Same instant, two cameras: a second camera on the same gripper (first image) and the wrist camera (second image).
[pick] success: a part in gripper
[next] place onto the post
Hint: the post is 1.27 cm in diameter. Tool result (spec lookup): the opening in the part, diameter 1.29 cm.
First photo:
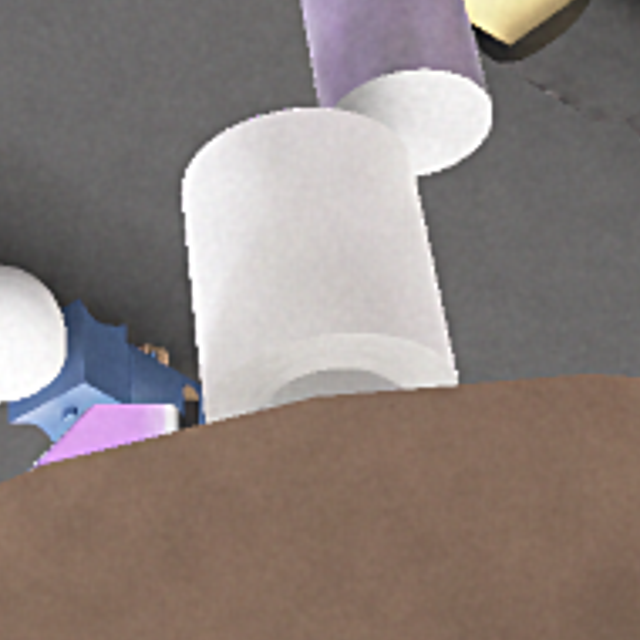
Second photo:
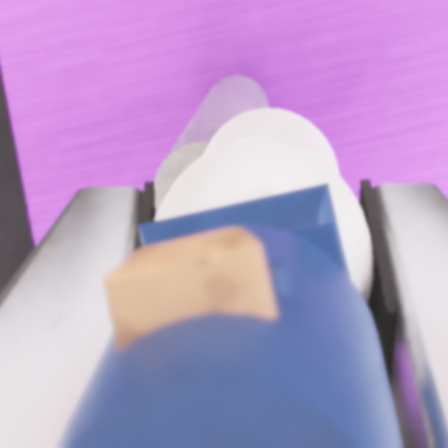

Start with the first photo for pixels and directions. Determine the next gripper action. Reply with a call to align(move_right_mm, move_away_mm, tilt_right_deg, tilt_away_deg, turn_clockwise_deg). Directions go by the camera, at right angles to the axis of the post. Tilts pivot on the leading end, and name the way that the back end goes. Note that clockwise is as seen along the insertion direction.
align(8.9, -0.9, 0, 0, 0)
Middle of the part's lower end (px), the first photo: (297, 179)
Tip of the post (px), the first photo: (408, 125)
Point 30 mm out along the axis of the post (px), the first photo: (487, 494)
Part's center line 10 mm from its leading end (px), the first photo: (314, 292)
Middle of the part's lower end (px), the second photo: (269, 178)
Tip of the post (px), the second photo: (202, 193)
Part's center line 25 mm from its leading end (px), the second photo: (261, 240)
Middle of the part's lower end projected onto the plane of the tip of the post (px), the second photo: (269, 174)
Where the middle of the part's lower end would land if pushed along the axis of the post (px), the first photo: (293, 153)
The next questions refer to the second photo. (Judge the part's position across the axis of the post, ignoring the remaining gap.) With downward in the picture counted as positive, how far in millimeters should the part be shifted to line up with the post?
+2.5 mm
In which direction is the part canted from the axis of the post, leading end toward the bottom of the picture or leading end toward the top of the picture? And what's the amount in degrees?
0°
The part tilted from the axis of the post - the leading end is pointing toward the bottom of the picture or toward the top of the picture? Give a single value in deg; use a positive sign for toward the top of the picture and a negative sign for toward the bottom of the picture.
0
